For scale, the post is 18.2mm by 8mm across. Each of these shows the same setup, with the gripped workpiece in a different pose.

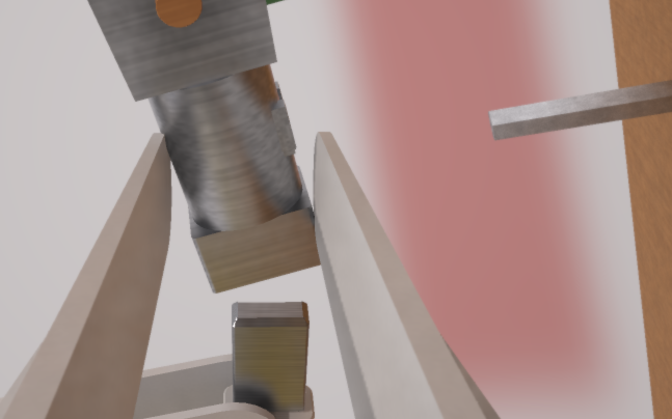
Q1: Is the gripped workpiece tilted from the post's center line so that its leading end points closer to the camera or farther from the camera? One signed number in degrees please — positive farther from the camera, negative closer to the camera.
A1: 3

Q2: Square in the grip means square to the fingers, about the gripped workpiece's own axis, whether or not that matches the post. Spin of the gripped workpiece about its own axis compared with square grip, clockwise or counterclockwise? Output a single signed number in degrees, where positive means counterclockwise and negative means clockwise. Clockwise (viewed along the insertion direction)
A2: 7

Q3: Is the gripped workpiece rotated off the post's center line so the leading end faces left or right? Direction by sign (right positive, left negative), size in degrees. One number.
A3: 14
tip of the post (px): (270, 309)
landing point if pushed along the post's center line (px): (264, 322)
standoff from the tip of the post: 20.1 mm

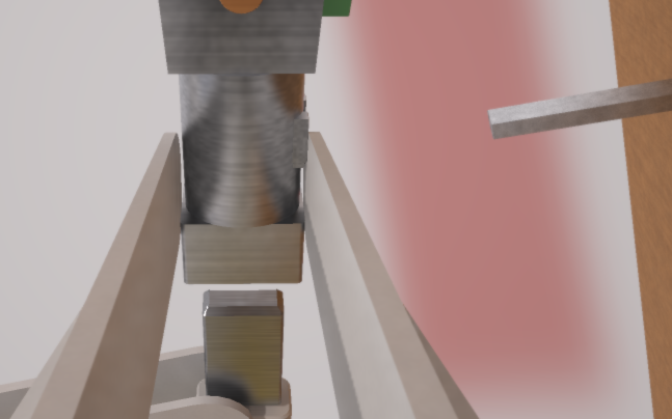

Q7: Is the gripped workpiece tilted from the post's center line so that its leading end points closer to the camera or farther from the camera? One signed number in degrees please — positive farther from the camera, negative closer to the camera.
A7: 0

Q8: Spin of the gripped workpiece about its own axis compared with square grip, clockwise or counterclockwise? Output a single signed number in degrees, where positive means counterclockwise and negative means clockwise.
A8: 0

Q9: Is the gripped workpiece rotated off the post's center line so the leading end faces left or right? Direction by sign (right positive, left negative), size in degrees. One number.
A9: 0
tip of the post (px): (243, 298)
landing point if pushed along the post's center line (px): (243, 298)
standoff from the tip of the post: 10.8 mm

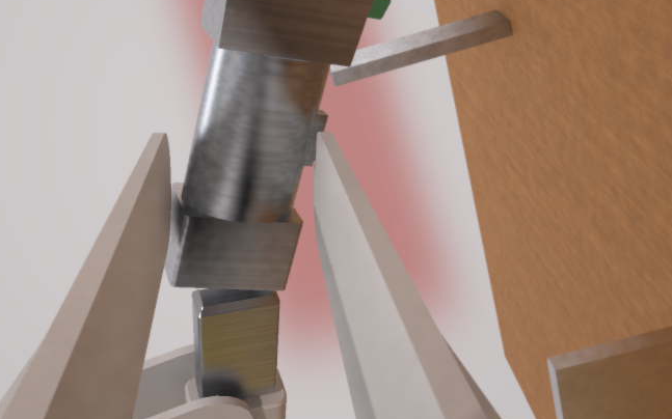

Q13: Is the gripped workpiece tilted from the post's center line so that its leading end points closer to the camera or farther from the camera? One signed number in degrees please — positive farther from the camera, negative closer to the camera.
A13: -14

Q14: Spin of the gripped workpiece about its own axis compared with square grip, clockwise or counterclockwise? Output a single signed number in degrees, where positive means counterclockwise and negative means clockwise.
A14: 15

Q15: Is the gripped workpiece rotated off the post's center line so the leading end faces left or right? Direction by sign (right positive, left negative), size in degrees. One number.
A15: -12
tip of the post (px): (235, 292)
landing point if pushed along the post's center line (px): (221, 291)
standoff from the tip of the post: 6.3 mm

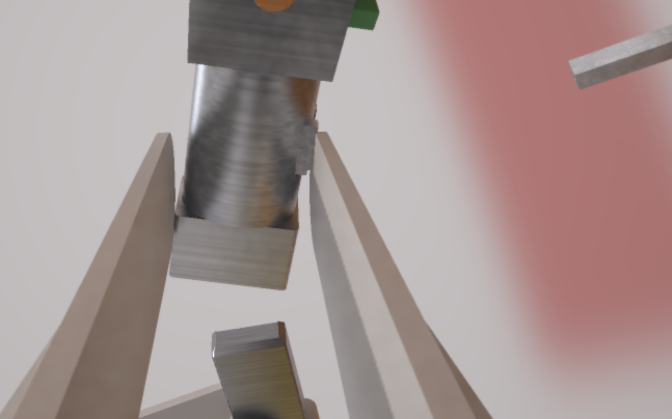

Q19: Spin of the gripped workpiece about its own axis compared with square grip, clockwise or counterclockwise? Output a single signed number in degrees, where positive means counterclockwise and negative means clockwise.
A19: -3

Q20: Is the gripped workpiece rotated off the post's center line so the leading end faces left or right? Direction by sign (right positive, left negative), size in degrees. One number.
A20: -19
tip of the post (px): (247, 334)
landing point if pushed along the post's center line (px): (254, 347)
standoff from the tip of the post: 27.0 mm

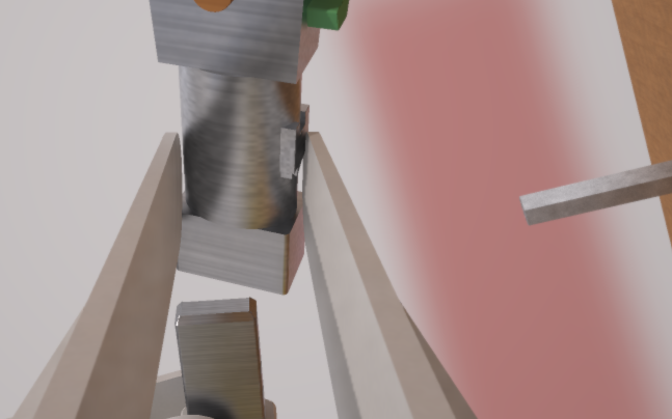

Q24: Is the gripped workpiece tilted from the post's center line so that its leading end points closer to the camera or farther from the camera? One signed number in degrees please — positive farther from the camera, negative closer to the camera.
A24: 8

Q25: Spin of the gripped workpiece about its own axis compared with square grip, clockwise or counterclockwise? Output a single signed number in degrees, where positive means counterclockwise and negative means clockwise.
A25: -19

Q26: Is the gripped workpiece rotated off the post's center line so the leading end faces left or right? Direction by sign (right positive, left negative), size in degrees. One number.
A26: -3
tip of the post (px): (215, 306)
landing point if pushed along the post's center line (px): (245, 305)
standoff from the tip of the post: 11.6 mm

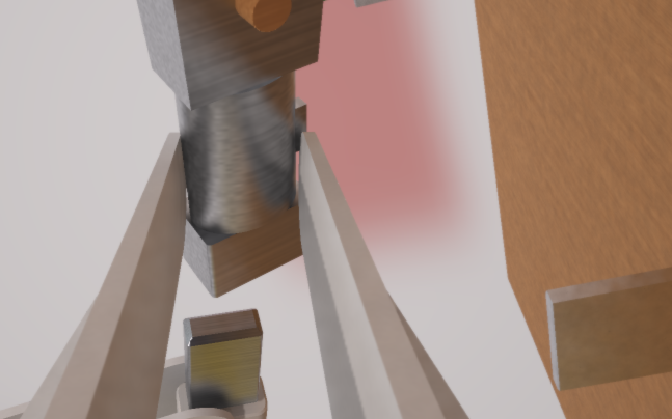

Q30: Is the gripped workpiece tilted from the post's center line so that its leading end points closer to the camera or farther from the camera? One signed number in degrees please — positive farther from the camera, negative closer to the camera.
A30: -2

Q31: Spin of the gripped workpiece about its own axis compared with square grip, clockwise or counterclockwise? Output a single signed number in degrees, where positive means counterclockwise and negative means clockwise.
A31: 31

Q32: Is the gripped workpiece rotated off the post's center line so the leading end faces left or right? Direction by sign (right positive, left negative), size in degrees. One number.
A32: 4
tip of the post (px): (222, 323)
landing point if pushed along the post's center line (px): (244, 314)
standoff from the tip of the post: 22.6 mm

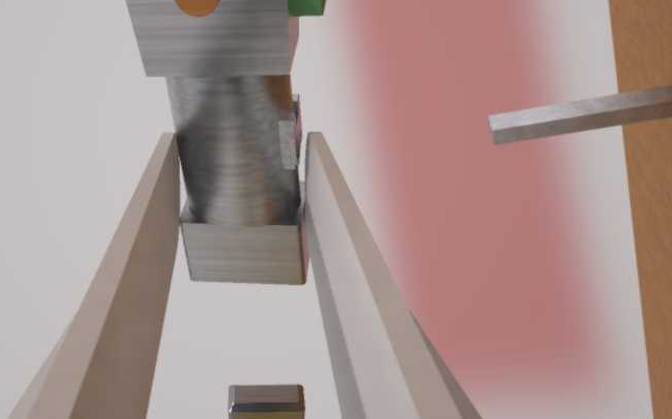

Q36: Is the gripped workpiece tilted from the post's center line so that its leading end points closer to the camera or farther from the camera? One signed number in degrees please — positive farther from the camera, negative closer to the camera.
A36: 0

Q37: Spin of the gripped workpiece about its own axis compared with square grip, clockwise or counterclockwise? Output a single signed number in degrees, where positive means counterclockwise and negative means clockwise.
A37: -10

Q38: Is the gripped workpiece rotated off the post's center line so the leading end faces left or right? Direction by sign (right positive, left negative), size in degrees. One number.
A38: 6
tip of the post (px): (266, 393)
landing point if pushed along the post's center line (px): (251, 379)
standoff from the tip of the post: 38.0 mm

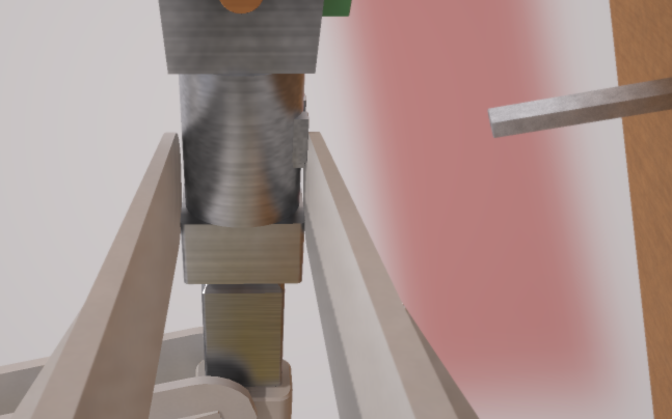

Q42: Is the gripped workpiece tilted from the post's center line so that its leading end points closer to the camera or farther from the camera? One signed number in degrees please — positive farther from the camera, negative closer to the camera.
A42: 0

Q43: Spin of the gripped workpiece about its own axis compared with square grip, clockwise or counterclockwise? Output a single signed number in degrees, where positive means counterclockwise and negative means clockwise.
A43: 0

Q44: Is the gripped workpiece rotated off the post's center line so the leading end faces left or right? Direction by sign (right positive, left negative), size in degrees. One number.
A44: 0
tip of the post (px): (243, 275)
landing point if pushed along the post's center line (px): (243, 276)
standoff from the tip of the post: 4.2 mm
